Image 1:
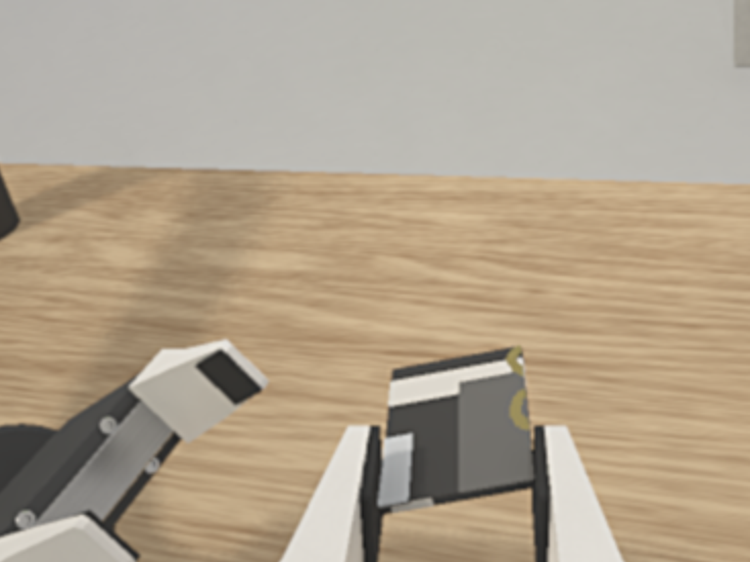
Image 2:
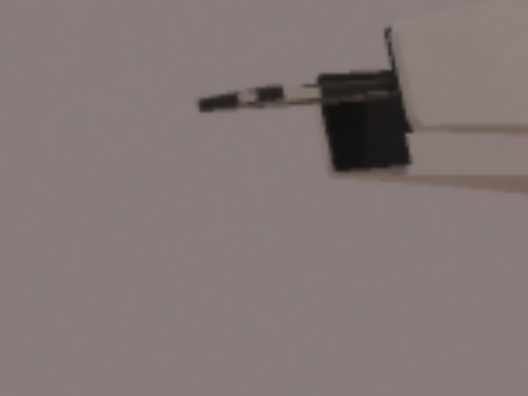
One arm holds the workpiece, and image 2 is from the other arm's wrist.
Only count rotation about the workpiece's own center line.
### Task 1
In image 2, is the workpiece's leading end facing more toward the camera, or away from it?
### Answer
Toward
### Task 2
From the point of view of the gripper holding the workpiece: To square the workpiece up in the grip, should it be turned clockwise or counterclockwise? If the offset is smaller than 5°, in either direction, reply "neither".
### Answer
Clockwise
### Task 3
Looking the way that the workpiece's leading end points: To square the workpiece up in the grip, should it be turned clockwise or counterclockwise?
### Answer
Clockwise
